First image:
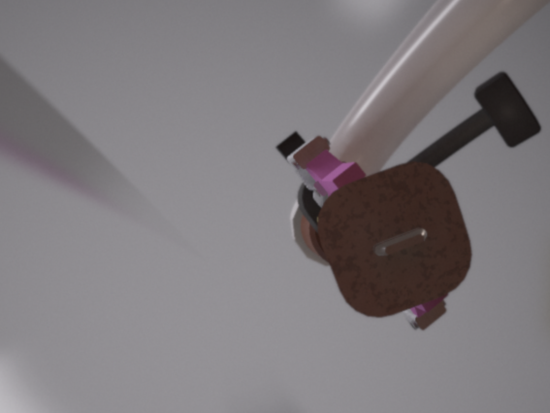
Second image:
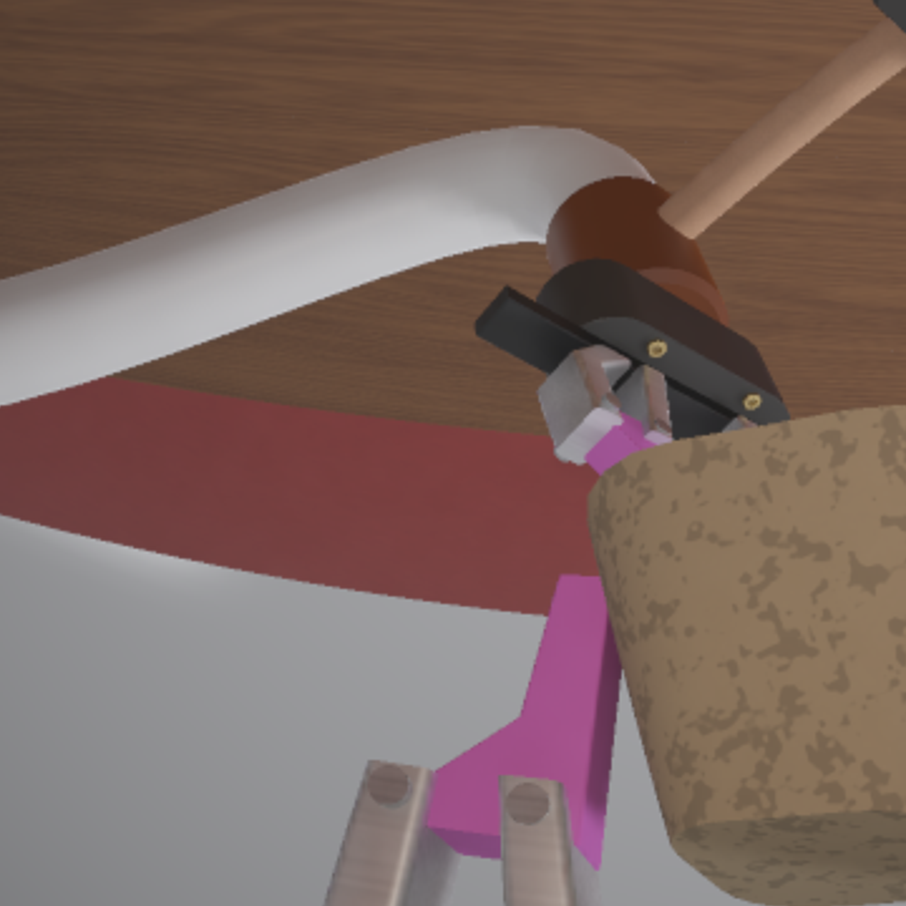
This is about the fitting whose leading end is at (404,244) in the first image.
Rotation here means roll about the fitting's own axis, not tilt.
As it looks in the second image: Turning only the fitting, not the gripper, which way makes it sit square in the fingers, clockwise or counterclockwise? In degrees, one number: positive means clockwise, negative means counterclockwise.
16
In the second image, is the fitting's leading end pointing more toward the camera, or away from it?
away
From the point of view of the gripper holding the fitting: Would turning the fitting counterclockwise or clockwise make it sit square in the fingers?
clockwise
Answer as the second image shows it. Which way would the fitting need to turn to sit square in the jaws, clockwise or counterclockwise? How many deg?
16° clockwise
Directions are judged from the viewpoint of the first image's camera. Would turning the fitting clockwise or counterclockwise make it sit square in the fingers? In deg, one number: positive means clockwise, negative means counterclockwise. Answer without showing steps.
-16
